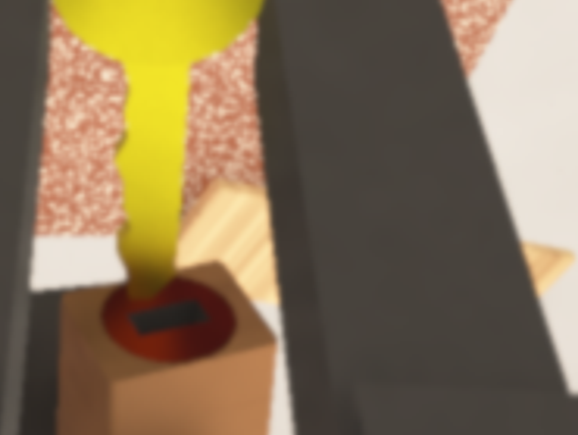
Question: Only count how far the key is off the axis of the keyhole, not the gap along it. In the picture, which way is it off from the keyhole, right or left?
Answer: left
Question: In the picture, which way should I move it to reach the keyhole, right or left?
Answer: right
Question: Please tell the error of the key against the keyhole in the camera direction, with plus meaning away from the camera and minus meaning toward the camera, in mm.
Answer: +3 mm
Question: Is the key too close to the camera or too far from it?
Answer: Too far
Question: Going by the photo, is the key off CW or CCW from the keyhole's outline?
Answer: It's off 23° CW.
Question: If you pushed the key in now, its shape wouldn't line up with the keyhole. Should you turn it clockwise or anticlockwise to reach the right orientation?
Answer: Turn it anticlockwise.
